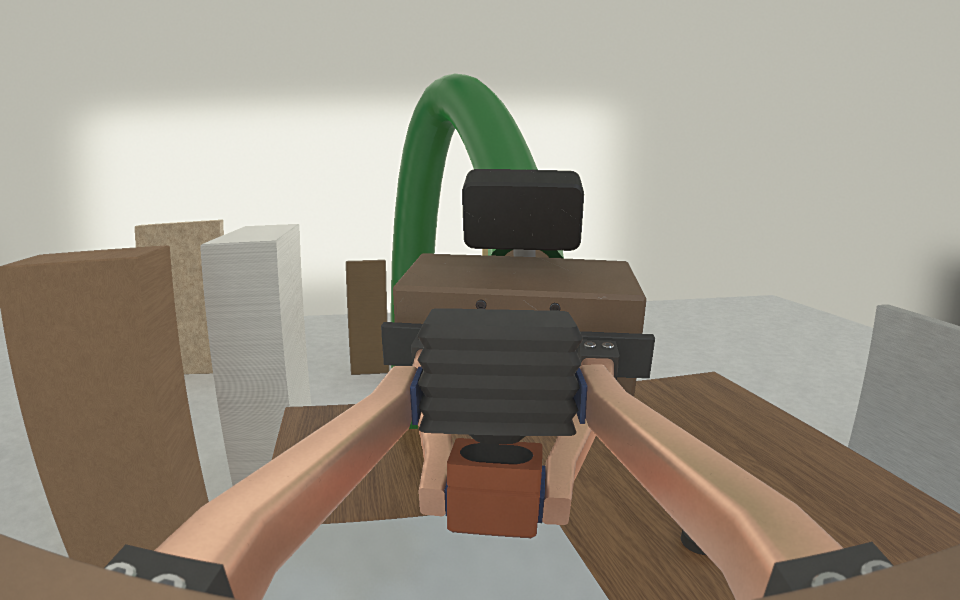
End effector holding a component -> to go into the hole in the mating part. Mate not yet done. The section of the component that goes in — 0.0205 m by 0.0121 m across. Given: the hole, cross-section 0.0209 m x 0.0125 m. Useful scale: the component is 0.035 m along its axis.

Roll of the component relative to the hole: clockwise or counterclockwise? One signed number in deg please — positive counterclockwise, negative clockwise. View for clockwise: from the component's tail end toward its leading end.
5
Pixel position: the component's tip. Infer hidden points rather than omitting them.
(497, 438)
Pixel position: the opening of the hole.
(496, 453)
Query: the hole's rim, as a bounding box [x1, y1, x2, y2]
[460, 443, 532, 464]
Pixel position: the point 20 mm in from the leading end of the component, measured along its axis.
(499, 370)
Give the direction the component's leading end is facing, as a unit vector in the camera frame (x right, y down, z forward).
[-0.02, 0.98, 0.18]
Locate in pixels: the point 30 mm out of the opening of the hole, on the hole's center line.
(500, 352)
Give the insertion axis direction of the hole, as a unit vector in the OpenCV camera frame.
[-0.02, 0.98, 0.18]
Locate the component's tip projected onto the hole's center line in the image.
(497, 438)
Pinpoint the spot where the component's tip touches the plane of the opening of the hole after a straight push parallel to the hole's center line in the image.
(496, 453)
